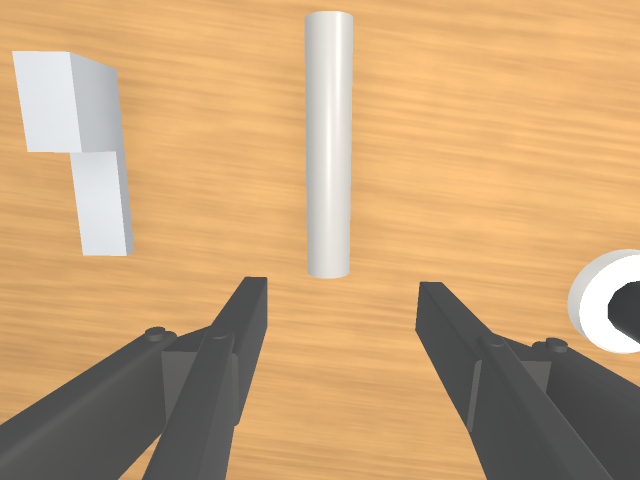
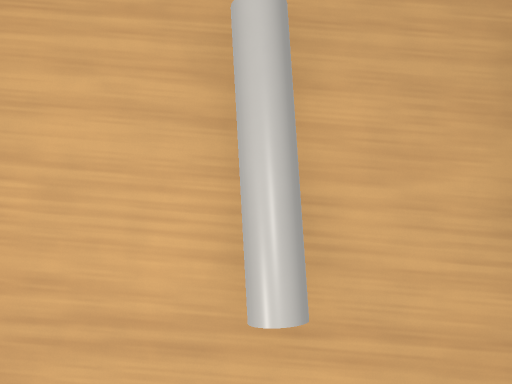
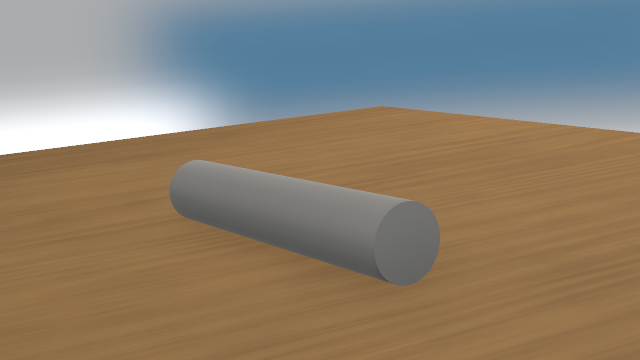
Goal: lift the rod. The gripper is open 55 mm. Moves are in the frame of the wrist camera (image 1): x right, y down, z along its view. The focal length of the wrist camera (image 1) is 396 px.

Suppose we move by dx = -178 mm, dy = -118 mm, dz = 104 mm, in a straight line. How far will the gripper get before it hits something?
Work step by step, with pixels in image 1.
Path of the gripper's tip: (342, 304) to (49, 89)
Height above the table: 193 mm to 64 mm
Nothing is in the way.
Answer: All the way

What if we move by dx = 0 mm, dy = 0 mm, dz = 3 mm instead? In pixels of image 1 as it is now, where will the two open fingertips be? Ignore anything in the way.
(268, 301) and (415, 305)

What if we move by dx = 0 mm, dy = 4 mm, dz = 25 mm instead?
(275, 301) and (402, 305)
